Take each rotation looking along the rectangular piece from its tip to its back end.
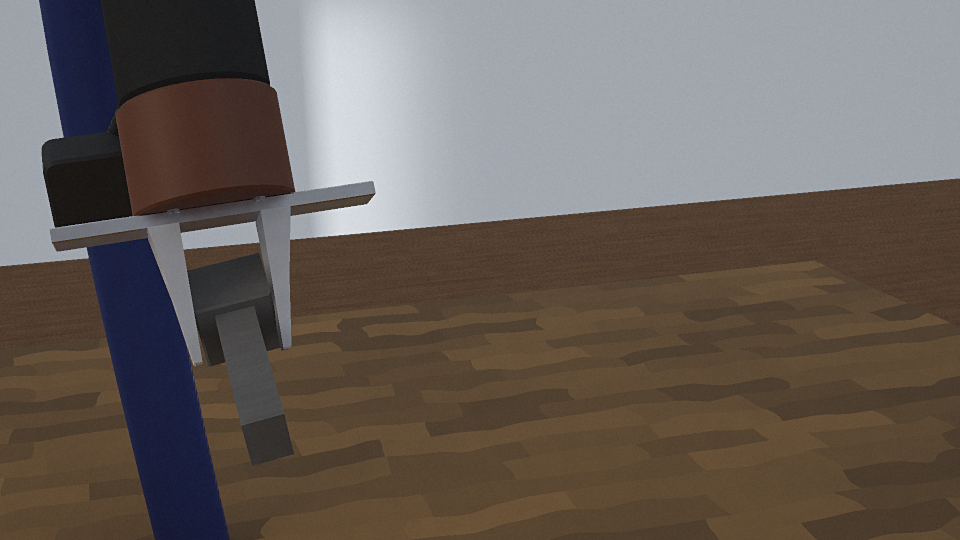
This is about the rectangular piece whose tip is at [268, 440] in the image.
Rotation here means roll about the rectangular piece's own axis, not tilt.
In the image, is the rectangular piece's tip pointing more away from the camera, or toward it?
Toward
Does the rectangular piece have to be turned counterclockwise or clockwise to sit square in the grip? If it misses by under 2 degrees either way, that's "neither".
Clockwise
